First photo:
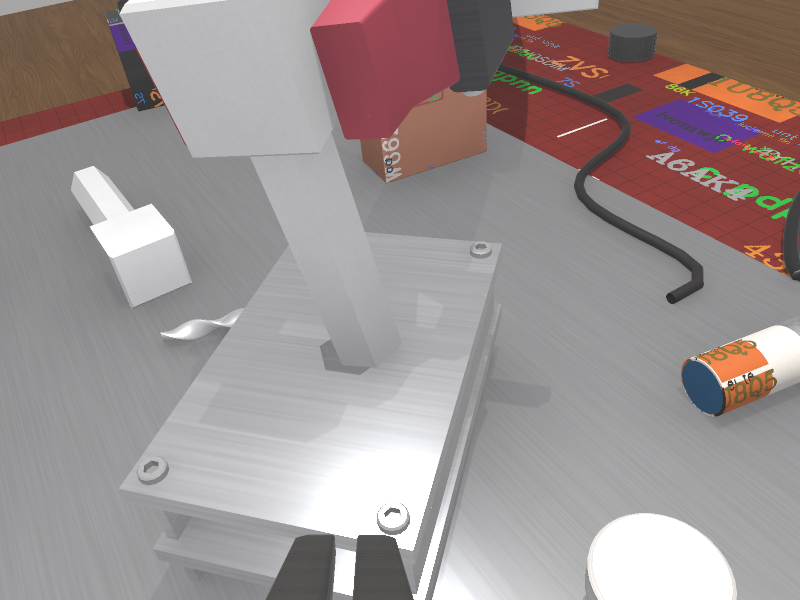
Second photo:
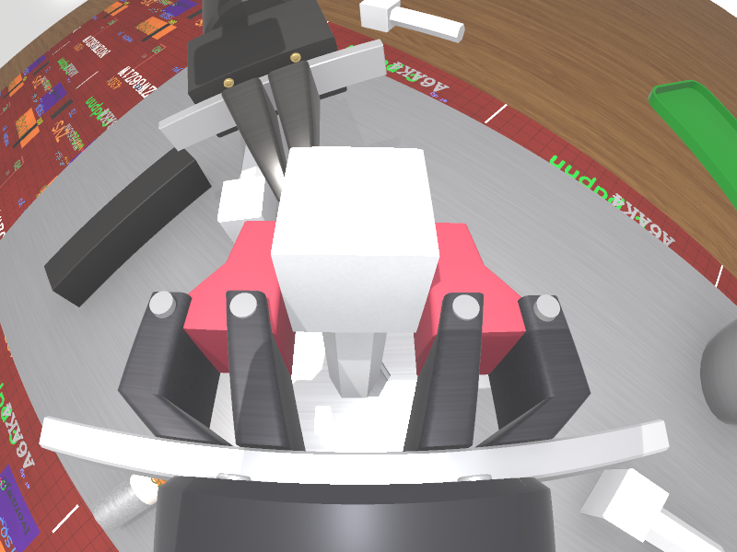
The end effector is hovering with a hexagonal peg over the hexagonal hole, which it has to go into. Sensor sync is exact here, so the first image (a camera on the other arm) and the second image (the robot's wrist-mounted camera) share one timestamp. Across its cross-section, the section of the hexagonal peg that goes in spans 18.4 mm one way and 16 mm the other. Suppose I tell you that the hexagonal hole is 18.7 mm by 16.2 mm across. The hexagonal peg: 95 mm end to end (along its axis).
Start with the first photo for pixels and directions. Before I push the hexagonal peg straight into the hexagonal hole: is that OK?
Not yet. Swing the hexagonal peg's tail end 8° to the right and 5° further from the camera, pivoting on its tip. Move the hexagonal peg 4.2 mm to the left and 0.8 mm further from the camera. Then push it straight in.
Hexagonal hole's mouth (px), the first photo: [353, 350]
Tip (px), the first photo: [368, 341]
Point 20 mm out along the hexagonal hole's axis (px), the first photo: [342, 290]
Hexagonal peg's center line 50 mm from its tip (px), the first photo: [307, 185]
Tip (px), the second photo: [354, 377]
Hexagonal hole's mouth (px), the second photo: [366, 375]
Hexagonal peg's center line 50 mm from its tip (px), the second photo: [354, 315]
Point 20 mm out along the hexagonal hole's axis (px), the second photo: [361, 364]
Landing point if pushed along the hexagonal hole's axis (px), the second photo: [355, 378]
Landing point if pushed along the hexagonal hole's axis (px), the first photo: [369, 349]
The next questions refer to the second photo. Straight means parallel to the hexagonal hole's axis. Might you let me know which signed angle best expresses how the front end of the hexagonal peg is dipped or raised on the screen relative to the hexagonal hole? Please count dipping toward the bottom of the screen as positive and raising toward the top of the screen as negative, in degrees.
+8°
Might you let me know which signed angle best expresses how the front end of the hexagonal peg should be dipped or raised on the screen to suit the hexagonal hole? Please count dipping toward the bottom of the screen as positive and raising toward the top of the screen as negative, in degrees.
-8°
